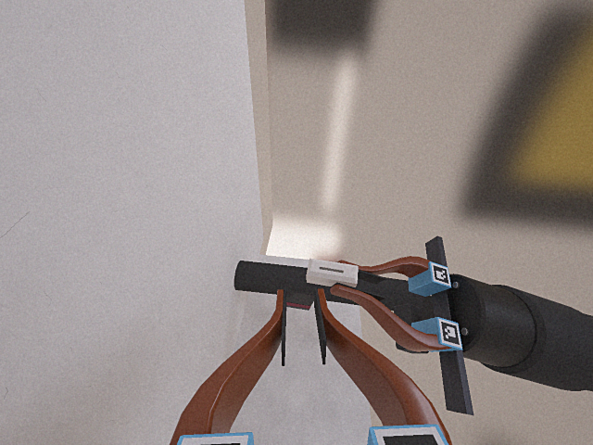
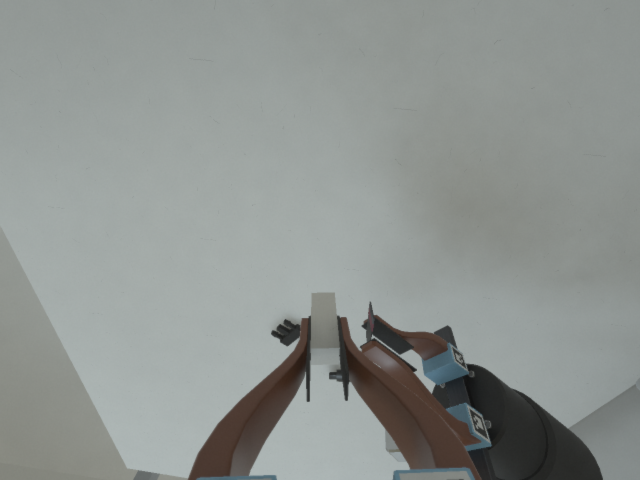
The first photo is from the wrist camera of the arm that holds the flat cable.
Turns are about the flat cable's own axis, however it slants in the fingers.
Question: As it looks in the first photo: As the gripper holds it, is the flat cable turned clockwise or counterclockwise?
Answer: Clockwise

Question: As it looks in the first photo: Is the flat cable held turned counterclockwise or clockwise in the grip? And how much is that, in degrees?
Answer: Clockwise, 8.9 degrees
